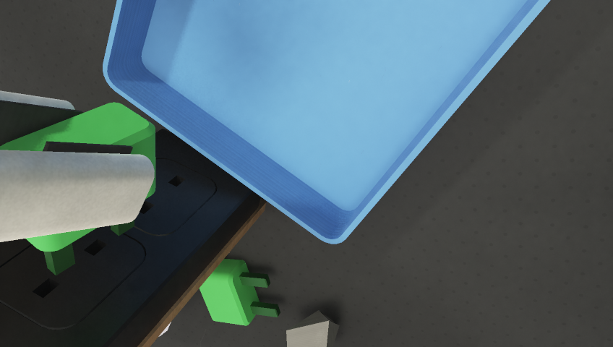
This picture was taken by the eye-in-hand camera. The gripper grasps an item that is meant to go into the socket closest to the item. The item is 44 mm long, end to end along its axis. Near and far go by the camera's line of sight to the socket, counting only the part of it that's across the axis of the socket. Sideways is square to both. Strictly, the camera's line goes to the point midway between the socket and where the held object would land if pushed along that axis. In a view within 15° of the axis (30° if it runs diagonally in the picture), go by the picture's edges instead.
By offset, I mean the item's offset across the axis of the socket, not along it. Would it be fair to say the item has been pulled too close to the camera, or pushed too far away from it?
pulled
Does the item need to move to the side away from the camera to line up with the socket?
Yes
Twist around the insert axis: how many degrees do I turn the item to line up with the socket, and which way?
11°, counterclockwise
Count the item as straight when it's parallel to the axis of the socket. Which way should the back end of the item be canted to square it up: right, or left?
It should be canted right.
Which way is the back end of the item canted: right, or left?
It's canted left.
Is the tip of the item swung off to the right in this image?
Yes.
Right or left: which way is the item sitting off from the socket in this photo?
right
